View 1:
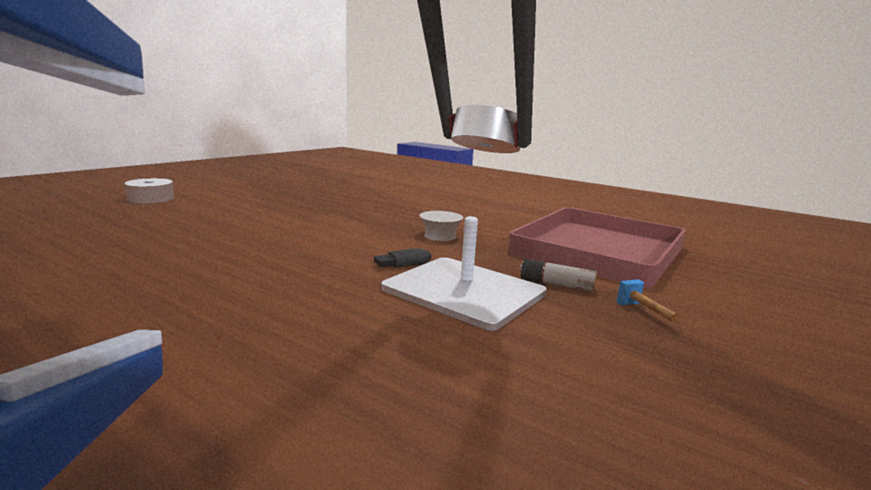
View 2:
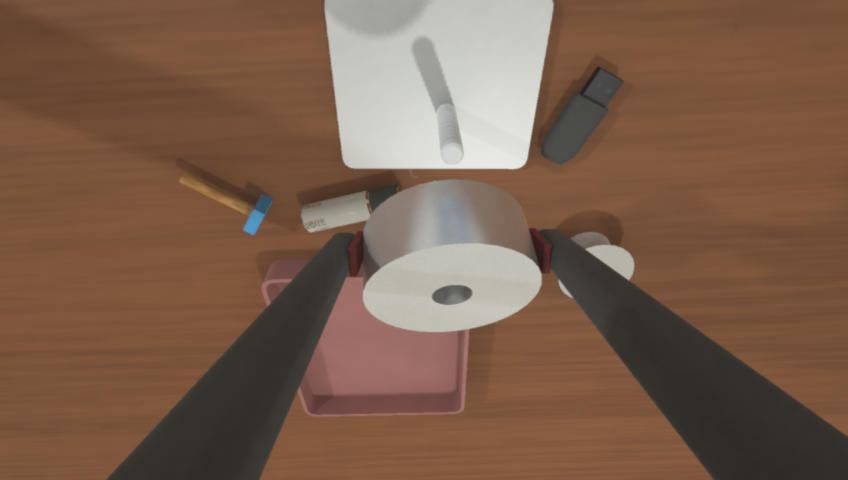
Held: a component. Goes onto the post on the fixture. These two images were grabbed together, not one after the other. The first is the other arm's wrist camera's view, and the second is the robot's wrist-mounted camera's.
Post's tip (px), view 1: [471, 217]
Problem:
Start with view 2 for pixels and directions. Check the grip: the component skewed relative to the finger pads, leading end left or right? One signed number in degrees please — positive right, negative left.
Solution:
-4
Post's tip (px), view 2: [452, 155]
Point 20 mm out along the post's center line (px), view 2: [456, 182]
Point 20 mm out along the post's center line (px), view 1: [473, 187]
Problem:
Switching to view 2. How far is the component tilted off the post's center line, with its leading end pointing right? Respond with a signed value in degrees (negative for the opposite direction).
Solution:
-1
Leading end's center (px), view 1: [485, 145]
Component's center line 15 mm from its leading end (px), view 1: [489, 120]
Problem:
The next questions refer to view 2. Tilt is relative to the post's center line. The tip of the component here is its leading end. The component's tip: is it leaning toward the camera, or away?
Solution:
toward
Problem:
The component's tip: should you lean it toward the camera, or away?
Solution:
away
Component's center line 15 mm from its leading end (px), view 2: [450, 284]
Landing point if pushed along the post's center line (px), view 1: [479, 219]
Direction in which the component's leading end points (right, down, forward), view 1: [-0.17, 0.98, 0.02]
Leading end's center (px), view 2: [444, 235]
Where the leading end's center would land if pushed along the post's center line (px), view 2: [437, 158]
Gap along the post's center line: 46.8 mm
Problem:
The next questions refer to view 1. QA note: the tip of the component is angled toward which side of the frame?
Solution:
Left
